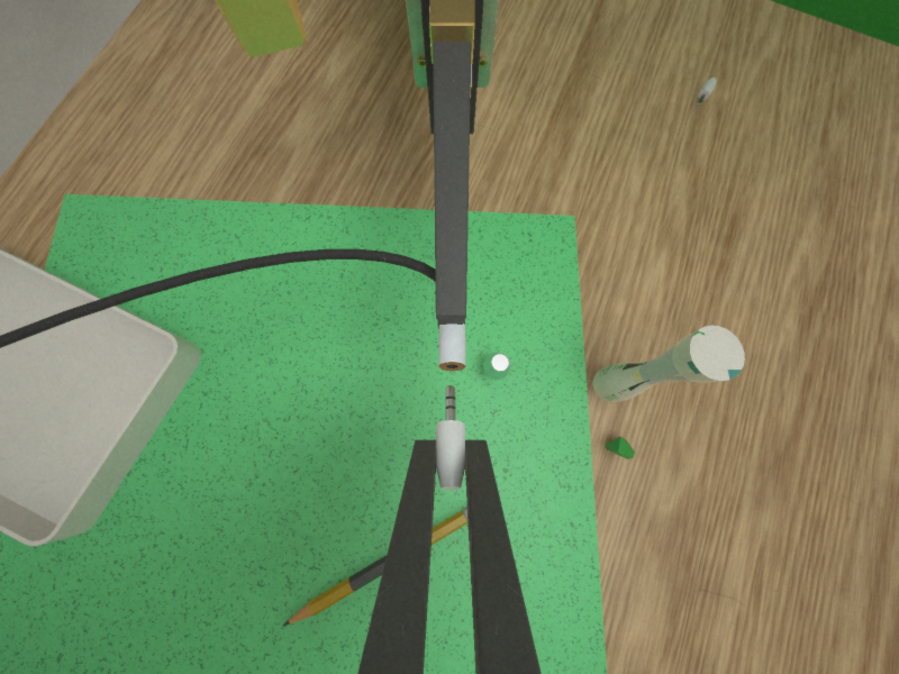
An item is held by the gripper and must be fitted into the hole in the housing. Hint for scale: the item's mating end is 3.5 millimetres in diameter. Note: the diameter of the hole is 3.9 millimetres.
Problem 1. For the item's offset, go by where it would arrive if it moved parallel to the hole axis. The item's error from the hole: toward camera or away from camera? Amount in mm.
Away from camera, 10 mm.

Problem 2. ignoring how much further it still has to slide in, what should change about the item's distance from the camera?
make it closer

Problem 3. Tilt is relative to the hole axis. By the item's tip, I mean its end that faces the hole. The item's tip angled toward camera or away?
away

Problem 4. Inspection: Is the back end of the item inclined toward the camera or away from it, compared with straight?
The back end is inclined 7° toward the camera.
